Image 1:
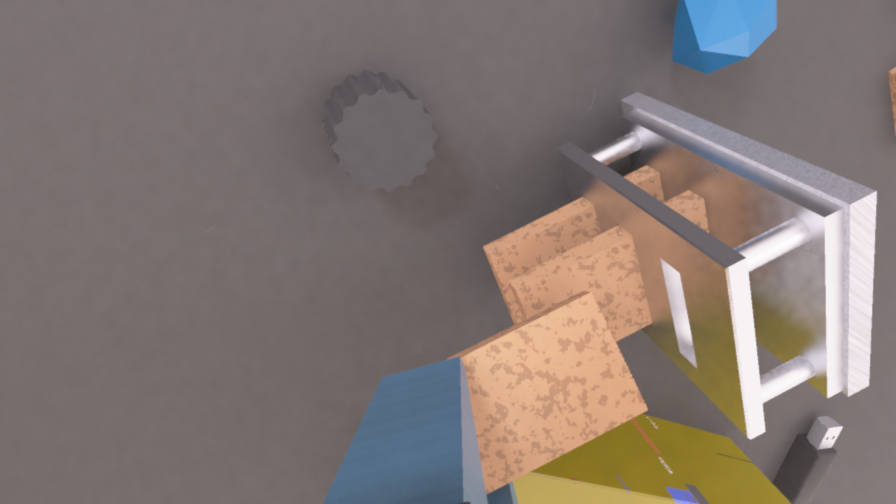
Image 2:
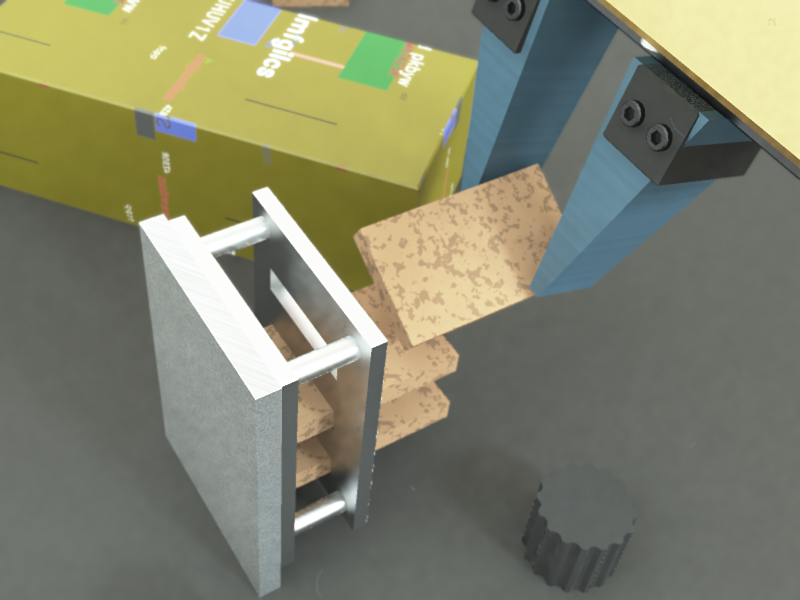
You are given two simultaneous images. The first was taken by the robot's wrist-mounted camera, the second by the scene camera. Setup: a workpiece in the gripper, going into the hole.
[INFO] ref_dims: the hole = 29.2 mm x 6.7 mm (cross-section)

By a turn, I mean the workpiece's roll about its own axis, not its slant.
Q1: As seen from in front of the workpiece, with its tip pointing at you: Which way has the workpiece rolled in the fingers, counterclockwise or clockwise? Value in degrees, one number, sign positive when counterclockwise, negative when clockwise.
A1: -31
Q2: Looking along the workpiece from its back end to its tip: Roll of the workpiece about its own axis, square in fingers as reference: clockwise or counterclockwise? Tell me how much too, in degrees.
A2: counterclockwise, 31°
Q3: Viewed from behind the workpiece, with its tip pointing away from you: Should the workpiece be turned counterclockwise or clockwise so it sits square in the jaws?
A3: clockwise
